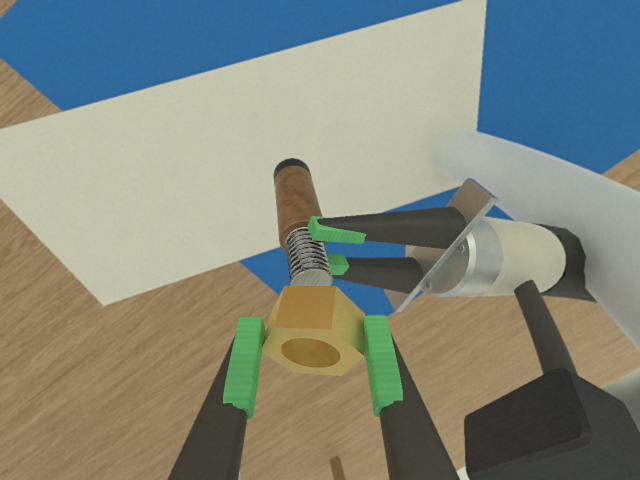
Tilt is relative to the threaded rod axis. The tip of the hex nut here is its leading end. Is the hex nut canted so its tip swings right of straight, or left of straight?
Right
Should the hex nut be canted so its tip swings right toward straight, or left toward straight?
Left
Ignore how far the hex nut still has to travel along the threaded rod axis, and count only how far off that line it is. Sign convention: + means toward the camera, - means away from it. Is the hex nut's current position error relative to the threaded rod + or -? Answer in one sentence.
The error is +.
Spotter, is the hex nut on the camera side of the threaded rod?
Yes
